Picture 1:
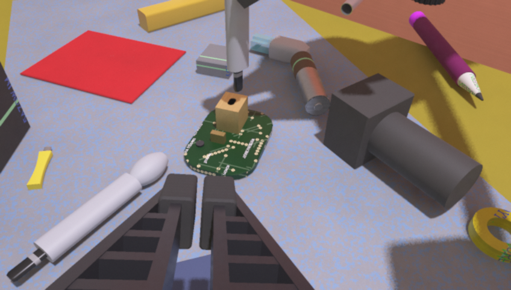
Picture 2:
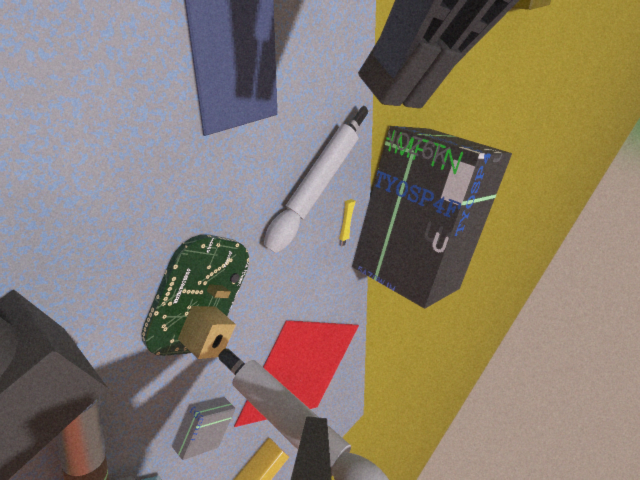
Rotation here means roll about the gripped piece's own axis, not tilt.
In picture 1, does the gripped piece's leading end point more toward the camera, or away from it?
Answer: away
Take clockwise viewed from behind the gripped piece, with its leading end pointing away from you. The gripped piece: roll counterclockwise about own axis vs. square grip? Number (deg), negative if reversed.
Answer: 30
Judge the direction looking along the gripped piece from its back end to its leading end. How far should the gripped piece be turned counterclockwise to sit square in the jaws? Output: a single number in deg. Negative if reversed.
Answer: -30
